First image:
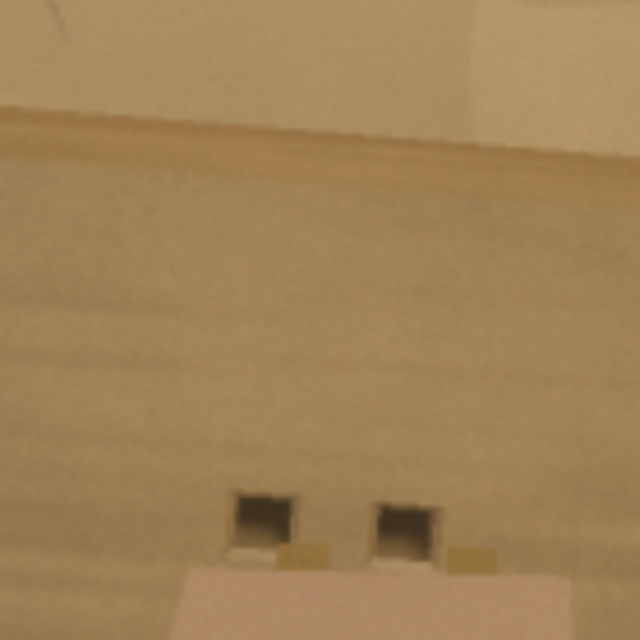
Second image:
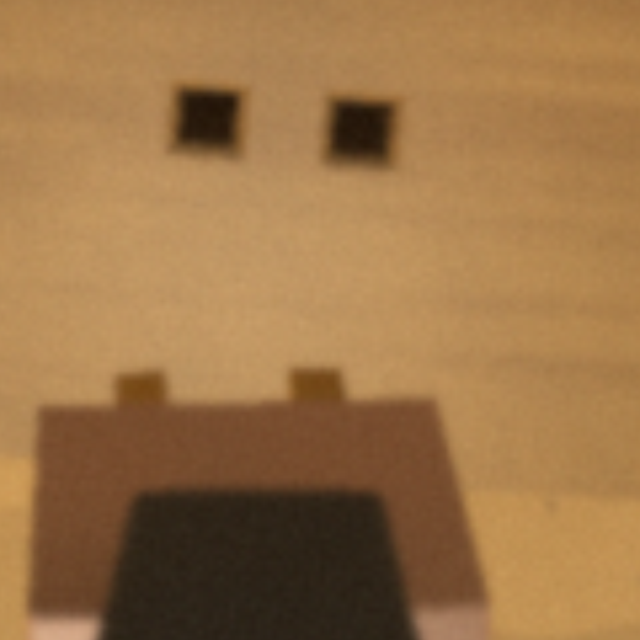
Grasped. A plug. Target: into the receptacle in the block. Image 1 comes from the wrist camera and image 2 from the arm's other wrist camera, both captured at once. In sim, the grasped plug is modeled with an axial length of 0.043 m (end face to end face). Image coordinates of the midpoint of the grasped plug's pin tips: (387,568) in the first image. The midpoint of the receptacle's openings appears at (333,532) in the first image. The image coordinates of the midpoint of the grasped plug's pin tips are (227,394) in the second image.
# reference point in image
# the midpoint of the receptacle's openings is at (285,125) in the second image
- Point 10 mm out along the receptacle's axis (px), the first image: (331,582)
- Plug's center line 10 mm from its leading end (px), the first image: (382,627)
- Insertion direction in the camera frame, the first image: [0.01, -0.29, 0.96]
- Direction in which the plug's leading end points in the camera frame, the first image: [0.05, -0.28, 0.96]
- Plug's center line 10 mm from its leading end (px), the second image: (233,457)
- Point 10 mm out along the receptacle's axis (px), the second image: (287,168)
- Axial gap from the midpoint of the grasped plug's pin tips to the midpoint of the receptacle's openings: 29.1 mm
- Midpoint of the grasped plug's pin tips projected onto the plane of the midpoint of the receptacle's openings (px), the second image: (229,243)
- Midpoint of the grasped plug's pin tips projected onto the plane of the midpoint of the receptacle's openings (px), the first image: (386,423)

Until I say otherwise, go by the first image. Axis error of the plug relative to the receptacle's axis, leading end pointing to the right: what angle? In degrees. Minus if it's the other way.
3

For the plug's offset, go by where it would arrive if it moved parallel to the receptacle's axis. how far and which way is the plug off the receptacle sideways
4.2 mm right

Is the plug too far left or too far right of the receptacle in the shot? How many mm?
Right, 4.2 mm

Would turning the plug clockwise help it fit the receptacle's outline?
Yes.

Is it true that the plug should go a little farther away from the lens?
Yes

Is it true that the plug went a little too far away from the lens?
No
